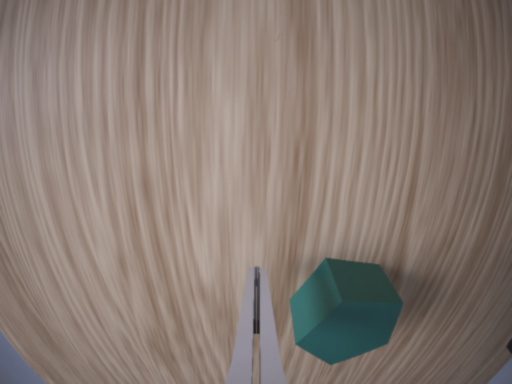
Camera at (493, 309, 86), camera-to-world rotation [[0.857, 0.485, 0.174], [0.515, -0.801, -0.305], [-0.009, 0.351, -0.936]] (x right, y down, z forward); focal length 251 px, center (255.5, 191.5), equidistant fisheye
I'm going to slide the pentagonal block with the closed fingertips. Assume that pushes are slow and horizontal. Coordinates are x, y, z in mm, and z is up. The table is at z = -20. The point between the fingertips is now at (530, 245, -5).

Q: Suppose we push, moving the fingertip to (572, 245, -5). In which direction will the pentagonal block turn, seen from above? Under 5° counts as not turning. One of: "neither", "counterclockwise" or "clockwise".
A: neither

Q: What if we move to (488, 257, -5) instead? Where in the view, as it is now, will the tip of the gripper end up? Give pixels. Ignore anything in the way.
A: (182, 210)

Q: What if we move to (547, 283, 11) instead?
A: (346, 247)

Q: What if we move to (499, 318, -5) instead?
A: (289, 89)

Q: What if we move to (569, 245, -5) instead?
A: (321, 301)

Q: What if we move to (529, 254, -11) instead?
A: (264, 250)
